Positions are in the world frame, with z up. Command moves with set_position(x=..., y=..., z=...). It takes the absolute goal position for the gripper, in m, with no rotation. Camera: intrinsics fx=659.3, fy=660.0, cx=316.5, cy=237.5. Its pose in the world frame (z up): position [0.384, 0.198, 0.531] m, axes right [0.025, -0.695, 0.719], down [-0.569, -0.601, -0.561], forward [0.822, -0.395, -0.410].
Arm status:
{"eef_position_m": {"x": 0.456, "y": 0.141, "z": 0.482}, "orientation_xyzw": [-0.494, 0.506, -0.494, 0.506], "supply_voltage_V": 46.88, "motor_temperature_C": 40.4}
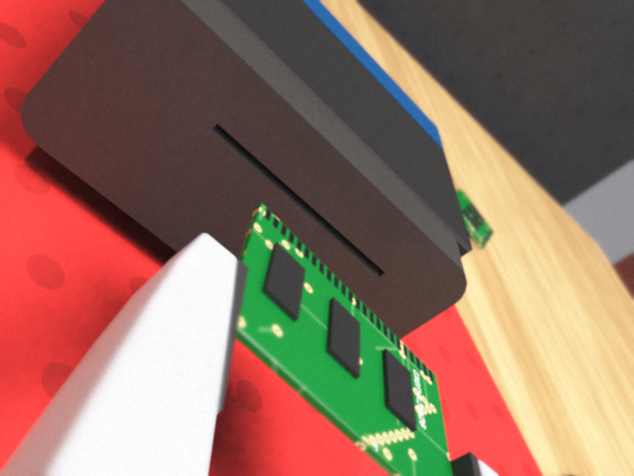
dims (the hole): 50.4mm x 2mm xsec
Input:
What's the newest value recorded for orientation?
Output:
[-0.494, 0.506, -0.494, 0.506]
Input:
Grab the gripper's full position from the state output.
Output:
{"x": 0.456, "y": 0.141, "z": 0.482}
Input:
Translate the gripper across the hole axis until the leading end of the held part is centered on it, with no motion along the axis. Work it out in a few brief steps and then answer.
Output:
Now at {"x": 0.456, "y": 0.141, "z": 0.482}
Move by {"x": 0.000, "y": 0.011, "z": -0.003}
x: 0.456 + 0.000 = 0.456
y: 0.141 + 0.011 = 0.152
z: 0.482 - 0.003 = 0.479
Answer: set_position(x=0.456, y=0.152, z=0.479)
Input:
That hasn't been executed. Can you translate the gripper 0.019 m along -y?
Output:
set_position(x=0.456, y=0.122, z=0.482)
